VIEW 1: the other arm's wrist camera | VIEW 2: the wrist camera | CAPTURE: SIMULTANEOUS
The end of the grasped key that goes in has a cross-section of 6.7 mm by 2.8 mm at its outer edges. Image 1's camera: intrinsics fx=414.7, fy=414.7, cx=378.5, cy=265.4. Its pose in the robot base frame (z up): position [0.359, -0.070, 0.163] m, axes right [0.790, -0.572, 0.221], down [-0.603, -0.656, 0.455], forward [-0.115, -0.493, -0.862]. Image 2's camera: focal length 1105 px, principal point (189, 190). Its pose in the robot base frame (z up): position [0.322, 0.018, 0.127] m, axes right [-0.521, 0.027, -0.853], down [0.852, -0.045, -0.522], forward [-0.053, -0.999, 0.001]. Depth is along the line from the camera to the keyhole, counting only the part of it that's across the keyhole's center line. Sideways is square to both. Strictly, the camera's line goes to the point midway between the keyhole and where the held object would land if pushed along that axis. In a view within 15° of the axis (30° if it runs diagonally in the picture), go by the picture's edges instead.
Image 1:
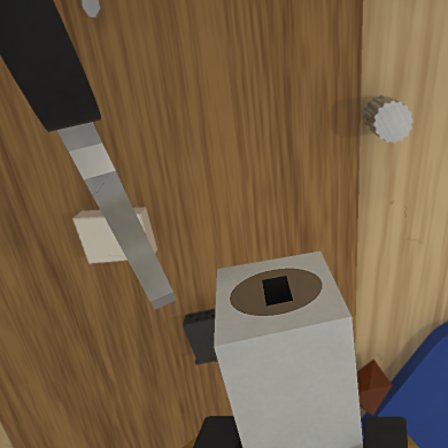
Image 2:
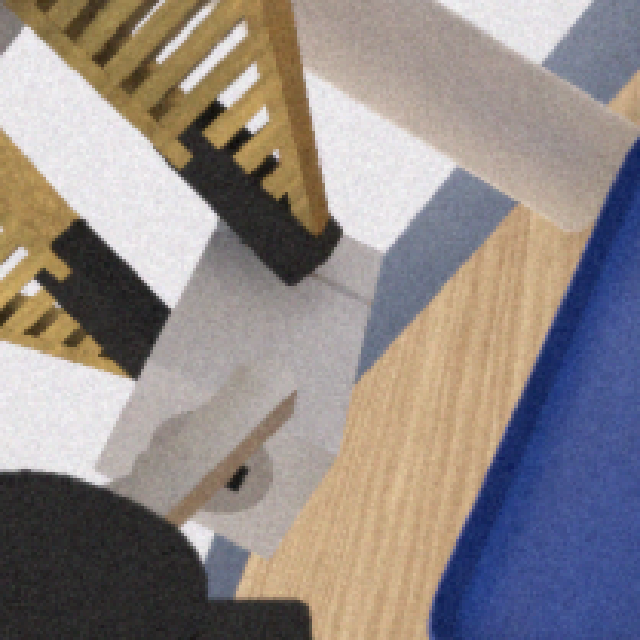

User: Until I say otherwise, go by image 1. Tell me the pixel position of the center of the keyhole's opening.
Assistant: (276, 290)
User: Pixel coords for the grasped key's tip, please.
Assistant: (163, 300)
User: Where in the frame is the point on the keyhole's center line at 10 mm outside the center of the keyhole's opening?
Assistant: (264, 223)
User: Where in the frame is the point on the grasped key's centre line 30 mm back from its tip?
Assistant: (39, 57)
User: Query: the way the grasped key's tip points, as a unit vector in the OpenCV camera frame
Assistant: [-0.03, 0.71, 0.70]
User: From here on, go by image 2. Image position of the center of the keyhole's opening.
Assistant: (209, 463)
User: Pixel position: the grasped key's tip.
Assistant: (276, 373)
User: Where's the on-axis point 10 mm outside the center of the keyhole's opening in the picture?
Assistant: (183, 534)
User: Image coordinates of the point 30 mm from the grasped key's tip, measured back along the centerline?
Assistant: (84, 549)
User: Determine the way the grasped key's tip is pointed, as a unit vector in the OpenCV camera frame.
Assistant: [0.50, -0.27, 0.82]
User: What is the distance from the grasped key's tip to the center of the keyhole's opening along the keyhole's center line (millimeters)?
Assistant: 1.2 mm
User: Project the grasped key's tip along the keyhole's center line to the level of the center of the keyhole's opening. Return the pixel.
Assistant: (279, 366)
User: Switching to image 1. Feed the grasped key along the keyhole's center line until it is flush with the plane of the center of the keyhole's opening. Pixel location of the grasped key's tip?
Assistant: (165, 307)
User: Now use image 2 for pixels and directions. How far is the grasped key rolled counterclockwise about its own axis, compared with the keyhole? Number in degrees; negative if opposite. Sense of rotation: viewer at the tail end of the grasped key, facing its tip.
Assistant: 19
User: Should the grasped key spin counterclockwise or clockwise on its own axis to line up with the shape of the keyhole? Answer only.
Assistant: Clockwise
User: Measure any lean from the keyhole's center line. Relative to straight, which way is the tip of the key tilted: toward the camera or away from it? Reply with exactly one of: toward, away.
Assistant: away
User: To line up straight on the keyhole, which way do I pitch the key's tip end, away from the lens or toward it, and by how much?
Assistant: Toward the lens, 4°
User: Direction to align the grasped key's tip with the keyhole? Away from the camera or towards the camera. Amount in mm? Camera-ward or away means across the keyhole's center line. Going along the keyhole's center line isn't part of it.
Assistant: Away, 14.2 mm
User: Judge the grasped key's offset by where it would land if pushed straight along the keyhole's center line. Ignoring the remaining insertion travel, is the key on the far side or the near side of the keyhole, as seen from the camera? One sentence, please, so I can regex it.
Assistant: It is on the near side.
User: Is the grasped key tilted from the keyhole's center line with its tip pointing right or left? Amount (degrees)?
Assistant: Right, 17 deg
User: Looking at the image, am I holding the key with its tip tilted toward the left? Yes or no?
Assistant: No
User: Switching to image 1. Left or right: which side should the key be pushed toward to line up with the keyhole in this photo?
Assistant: right
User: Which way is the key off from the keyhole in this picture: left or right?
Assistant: left
